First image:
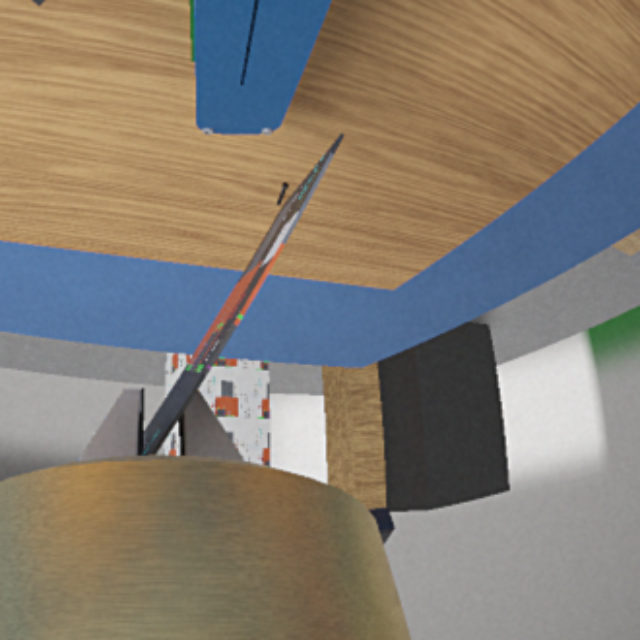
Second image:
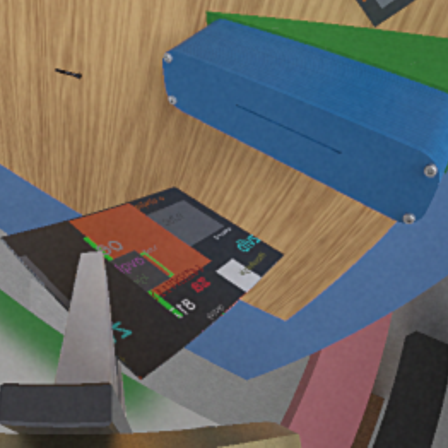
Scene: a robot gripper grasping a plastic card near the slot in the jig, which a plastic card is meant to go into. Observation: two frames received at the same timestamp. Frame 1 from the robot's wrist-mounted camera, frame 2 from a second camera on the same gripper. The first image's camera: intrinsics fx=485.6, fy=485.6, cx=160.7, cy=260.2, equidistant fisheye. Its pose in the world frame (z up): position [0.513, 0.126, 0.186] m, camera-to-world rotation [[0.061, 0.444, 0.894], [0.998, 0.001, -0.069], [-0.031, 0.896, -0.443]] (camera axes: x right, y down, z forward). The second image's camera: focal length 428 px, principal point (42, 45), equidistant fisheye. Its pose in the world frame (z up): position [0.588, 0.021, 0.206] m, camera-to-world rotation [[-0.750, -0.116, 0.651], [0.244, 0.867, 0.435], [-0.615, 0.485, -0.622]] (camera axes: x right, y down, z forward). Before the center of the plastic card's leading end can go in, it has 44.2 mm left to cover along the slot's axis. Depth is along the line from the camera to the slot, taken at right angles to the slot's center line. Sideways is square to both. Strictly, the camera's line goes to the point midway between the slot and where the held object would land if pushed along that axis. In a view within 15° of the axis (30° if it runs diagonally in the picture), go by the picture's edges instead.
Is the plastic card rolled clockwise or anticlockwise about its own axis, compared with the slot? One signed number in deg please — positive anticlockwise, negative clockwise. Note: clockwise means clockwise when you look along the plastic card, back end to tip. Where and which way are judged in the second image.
-4

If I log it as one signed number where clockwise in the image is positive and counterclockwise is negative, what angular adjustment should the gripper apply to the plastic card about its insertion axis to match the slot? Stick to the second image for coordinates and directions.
-4°

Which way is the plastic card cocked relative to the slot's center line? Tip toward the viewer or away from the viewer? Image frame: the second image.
Away

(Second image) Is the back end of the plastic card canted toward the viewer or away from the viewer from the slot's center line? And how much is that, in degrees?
Toward, 31°

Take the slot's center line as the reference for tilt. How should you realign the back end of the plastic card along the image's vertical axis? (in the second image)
Tilt it down

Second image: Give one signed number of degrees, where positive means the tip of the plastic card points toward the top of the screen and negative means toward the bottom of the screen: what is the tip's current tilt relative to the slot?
-7

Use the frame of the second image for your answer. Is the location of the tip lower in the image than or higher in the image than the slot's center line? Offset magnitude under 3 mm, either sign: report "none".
Lower

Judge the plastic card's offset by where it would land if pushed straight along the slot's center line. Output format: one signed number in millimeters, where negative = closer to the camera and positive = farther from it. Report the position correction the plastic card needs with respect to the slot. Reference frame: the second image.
-11.6

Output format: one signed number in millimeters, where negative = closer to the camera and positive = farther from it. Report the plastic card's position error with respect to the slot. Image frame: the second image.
11.6
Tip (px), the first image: (308, 175)
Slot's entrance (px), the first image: (248, 46)
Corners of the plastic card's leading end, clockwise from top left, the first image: (339, 134), (342, 136), (286, 205), (283, 203)
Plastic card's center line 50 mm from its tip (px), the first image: (219, 329)
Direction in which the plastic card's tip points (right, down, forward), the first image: [0.54, -0.82, 0.19]
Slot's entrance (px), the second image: (286, 127)
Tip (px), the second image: (227, 220)
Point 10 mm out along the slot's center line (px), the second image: (273, 141)
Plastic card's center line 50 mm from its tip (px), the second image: (151, 262)
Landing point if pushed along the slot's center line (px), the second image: (289, 156)
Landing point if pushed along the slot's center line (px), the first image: (296, 42)
